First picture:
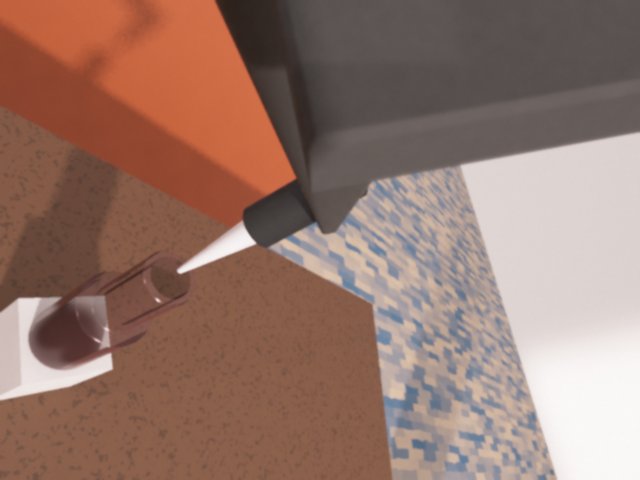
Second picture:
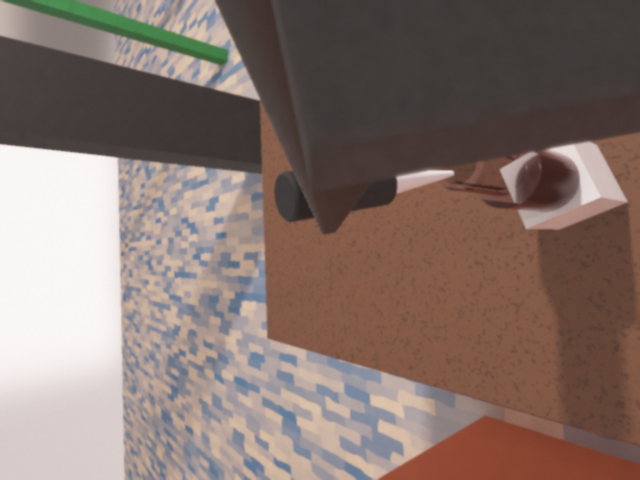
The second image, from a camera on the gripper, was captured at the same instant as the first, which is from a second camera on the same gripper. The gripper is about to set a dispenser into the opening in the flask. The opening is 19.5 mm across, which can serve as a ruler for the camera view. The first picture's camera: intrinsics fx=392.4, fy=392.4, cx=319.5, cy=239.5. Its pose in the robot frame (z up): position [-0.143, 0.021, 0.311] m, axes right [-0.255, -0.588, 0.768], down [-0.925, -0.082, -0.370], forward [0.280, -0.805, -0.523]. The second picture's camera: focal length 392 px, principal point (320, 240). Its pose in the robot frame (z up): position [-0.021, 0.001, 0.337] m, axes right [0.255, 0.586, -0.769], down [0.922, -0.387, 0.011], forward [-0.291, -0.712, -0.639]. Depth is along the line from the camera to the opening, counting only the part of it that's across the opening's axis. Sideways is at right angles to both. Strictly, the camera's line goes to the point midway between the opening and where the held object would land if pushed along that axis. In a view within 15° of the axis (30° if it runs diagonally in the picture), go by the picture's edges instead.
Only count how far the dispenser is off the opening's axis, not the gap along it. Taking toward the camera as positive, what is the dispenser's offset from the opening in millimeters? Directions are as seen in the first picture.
-5 mm
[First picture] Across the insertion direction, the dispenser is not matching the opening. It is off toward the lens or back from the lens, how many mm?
Back from the lens, 5 mm.
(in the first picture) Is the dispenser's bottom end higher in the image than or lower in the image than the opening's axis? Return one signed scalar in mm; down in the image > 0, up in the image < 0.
-1
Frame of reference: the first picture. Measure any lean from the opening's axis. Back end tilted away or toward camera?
away
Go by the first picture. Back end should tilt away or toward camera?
toward
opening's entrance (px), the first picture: (171, 277)
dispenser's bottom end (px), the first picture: (179, 270)
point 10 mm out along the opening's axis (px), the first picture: (184, 270)
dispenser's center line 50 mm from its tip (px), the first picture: (268, 221)
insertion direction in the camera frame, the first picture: [-0.77, 0.37, 0.52]
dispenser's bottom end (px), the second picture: (452, 173)
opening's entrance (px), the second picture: (457, 163)
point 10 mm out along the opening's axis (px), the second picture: (445, 161)
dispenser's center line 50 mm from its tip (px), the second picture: (371, 185)
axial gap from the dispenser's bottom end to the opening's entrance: 0 mm
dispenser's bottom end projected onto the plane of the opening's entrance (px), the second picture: (452, 173)
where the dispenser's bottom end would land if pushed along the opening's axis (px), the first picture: (178, 271)
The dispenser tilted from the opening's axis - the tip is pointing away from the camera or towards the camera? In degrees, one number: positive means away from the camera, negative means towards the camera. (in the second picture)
-5.7
